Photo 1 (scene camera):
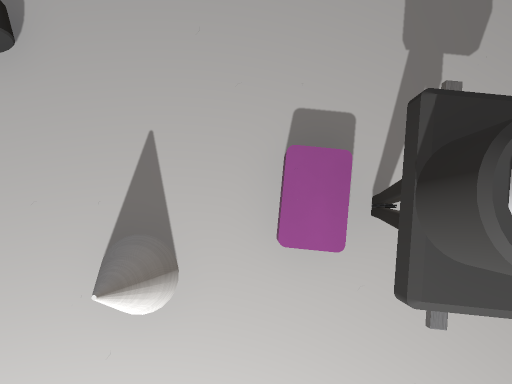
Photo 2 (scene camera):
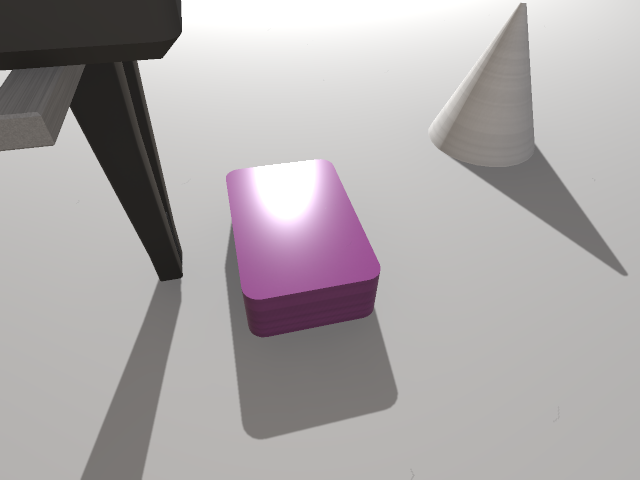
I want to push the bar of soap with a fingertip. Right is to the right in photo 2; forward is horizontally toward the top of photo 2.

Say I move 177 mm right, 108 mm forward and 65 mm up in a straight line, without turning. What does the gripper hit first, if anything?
The bar of soap
